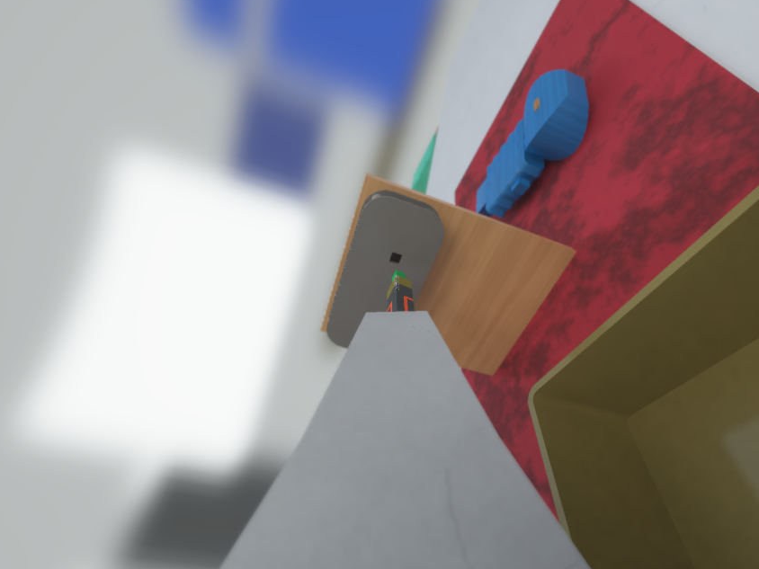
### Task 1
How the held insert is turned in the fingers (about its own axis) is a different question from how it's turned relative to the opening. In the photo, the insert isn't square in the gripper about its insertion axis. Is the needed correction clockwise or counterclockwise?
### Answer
Counterclockwise

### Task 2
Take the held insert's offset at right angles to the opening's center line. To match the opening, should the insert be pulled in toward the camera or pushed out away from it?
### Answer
Pulled in

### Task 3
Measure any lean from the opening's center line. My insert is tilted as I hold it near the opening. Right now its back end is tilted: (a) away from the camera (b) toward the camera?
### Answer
b

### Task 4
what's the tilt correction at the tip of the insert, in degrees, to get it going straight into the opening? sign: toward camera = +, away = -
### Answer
+2°
